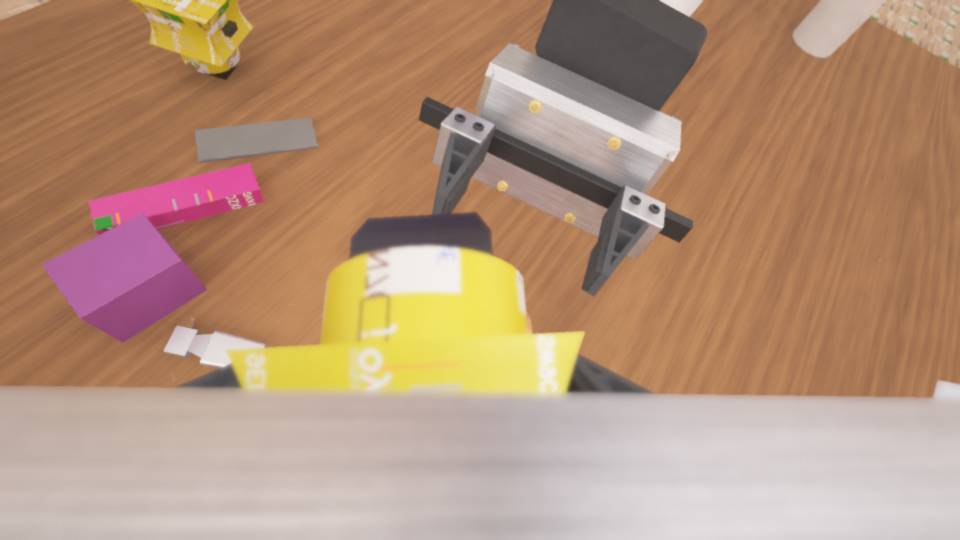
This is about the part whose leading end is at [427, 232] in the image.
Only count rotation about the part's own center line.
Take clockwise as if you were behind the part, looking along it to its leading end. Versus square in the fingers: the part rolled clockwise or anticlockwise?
Anticlockwise
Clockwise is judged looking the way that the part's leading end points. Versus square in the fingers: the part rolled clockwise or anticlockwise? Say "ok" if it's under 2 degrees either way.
Anticlockwise
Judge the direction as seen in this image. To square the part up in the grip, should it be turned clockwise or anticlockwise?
Clockwise
